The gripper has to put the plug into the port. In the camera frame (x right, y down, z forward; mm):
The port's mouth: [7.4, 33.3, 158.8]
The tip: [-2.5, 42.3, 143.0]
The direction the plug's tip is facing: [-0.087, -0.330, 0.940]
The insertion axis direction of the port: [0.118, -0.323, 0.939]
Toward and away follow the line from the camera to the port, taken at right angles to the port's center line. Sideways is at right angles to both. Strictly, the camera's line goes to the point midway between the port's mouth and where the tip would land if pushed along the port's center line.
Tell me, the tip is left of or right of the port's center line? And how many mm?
Left, 7.0 mm
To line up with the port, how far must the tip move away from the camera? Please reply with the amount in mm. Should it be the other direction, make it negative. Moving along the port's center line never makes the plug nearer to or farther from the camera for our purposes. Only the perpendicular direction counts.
-4.5
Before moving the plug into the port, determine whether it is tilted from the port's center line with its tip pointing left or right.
Left
